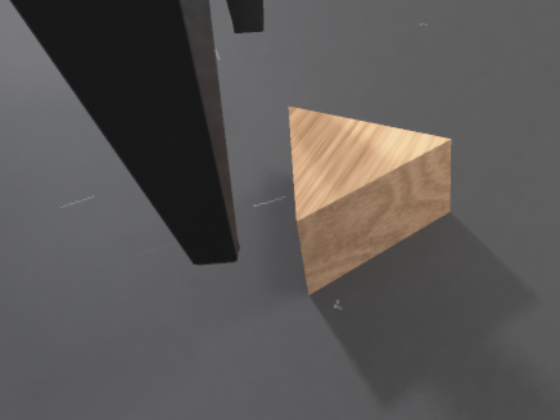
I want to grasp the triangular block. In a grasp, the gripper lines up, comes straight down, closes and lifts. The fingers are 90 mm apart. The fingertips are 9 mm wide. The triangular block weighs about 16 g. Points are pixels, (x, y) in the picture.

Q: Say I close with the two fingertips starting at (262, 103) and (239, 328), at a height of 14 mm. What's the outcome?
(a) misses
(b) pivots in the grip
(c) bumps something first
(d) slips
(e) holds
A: a
